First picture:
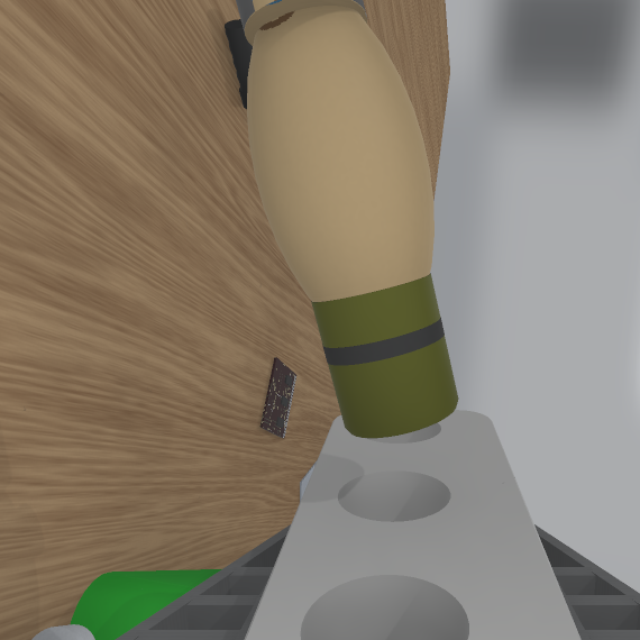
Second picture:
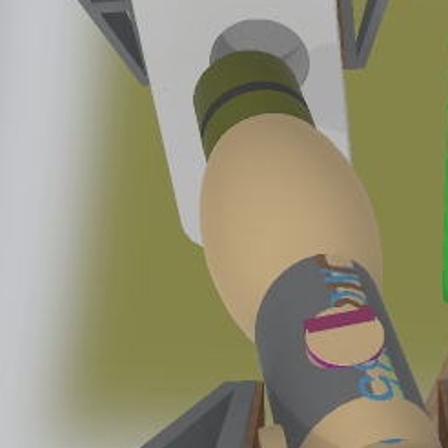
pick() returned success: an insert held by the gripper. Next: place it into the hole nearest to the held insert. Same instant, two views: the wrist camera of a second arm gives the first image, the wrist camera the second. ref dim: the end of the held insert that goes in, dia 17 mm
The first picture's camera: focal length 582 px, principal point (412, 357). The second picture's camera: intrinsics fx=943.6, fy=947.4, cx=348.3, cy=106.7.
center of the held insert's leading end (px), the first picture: (402, 415)
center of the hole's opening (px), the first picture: (394, 493)
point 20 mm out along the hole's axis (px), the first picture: (393, 368)
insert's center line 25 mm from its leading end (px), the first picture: (361, 245)
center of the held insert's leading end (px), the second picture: (245, 94)
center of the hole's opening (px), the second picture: (259, 63)
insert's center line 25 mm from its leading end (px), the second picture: (274, 185)
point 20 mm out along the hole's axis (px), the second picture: (253, 128)
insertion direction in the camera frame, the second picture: [-0.03, -0.55, 0.83]
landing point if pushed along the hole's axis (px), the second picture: (250, 52)
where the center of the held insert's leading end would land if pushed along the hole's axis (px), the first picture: (402, 500)

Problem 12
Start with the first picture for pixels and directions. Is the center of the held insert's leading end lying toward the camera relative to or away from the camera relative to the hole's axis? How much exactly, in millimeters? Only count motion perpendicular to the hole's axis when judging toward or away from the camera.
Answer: toward, 2.3 mm

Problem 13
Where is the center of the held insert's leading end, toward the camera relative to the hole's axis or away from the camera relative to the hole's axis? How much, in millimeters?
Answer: toward, 2.3 mm

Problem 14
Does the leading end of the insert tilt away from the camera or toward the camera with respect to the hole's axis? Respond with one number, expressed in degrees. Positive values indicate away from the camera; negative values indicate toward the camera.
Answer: -1

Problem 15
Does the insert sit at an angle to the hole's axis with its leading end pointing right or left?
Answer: right

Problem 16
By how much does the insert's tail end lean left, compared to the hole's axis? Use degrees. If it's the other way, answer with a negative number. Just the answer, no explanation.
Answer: +13

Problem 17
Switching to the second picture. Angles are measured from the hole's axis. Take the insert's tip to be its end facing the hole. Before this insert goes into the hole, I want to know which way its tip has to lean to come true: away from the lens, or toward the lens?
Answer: Toward the lens

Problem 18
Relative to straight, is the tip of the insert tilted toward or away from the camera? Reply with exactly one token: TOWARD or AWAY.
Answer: AWAY
